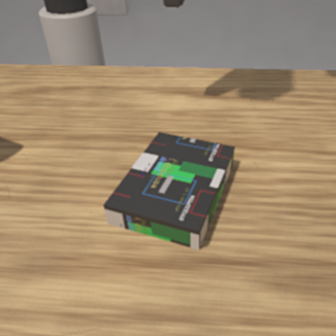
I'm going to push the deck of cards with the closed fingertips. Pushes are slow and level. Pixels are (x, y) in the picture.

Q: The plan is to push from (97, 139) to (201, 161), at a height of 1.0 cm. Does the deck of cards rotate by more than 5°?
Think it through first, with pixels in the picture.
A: In the picture, it goes mostly right.
The center of mass is at (175, 182).
The push's line passes above the center of mass.
Pushing right, above the center of mass, turns it clockwise.
Answer: Yes.
